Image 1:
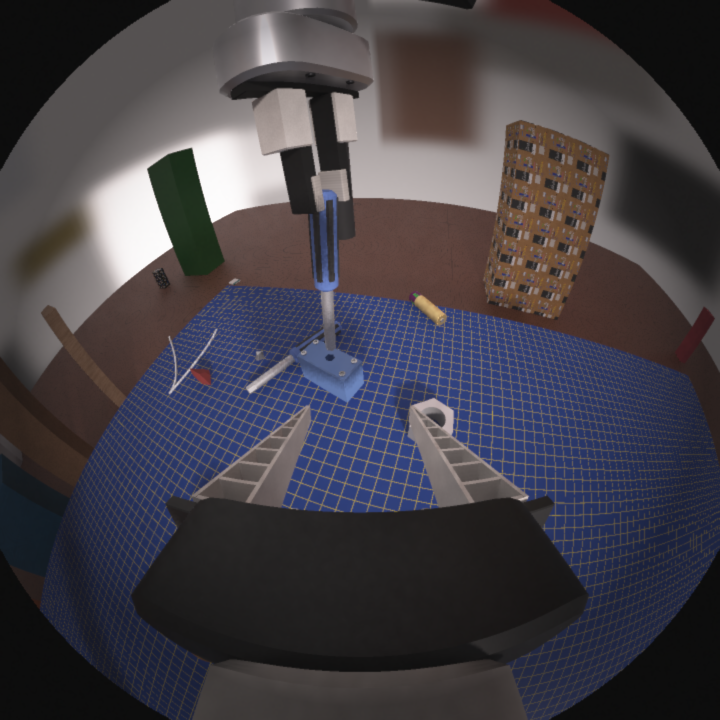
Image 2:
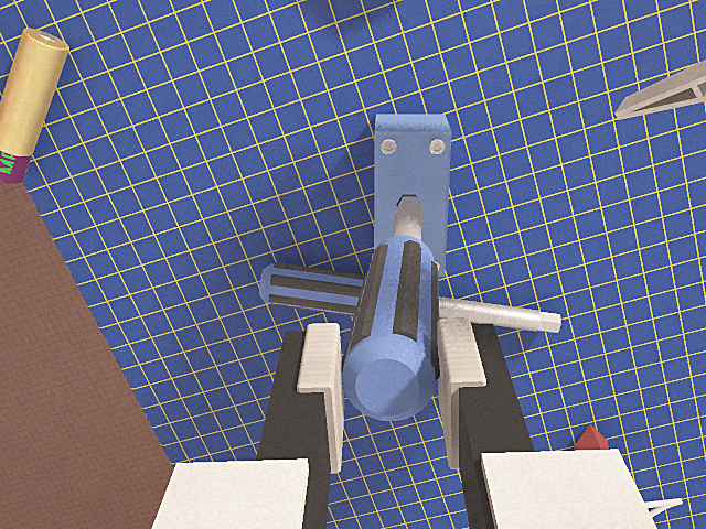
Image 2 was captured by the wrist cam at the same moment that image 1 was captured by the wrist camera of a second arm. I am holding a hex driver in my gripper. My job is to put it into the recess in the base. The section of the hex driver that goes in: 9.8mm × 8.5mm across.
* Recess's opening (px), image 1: (329, 357)
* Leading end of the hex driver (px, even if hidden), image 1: (330, 347)
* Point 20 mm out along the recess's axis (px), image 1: (326, 342)
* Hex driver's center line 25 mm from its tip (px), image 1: (329, 327)
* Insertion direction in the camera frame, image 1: [0.06, 0.67, 0.74]
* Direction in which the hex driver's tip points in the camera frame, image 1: [-0.03, 0.68, 0.73]
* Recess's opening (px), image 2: (408, 204)
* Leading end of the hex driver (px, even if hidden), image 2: (409, 207)
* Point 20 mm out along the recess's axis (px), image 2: (410, 221)
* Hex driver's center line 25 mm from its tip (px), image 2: (407, 225)
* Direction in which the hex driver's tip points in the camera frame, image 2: [0.11, -0.32, 0.94]
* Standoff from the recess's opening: 15.3 mm
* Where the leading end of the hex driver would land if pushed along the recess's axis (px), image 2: (408, 195)
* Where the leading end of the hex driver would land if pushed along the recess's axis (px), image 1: (332, 359)
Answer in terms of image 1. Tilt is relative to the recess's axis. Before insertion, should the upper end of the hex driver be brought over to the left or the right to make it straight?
left
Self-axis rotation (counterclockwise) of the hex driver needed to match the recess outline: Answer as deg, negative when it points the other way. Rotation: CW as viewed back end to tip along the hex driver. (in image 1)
-3
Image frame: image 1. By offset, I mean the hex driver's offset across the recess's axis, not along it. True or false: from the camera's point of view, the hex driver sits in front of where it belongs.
True
